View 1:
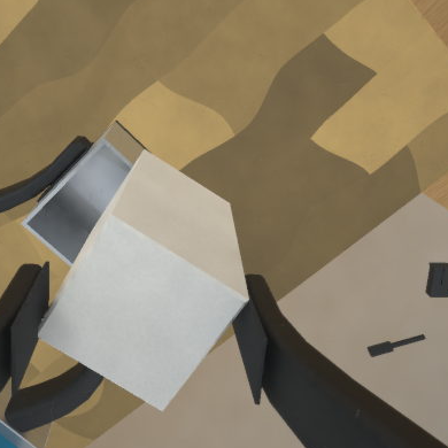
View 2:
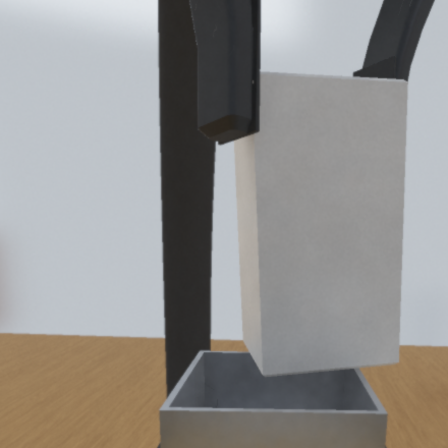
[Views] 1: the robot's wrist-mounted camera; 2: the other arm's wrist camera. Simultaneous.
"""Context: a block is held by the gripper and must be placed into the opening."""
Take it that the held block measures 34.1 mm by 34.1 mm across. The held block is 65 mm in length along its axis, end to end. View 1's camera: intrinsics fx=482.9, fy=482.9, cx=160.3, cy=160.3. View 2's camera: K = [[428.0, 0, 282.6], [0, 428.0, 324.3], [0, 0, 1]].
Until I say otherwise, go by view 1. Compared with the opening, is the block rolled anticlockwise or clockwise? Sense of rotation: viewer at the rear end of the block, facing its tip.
Anticlockwise
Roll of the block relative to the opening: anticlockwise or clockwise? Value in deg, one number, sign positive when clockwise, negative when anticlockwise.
-12.1
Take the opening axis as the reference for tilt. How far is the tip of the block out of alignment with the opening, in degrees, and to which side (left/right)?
2.6 degrees, right
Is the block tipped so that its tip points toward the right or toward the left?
Its tip points toward the right.
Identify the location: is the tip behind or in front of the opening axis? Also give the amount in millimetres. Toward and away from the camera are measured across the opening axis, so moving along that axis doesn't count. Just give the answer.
8.0 mm in front
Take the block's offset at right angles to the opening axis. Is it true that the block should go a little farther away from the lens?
Yes
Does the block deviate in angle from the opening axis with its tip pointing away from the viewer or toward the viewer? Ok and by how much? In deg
1.0 degrees away
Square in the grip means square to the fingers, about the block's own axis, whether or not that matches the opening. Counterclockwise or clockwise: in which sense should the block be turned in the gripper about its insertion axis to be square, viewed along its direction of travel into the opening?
Counterclockwise
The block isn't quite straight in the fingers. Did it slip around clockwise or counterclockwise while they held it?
It slipped around clockwise, 29.1 degrees.
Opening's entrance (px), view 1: (107, 223)
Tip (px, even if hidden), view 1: (160, 215)
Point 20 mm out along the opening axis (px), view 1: (99, 248)
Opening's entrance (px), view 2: (274, 375)
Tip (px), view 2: (312, 352)
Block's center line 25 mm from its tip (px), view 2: (311, 261)
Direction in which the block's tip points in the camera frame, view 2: [0.02, 0.98, 0.21]
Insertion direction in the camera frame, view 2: [-0.02, 0.98, 0.20]
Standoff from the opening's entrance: 1.7 mm
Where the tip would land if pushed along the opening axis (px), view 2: (312, 358)
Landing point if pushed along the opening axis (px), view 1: (160, 213)
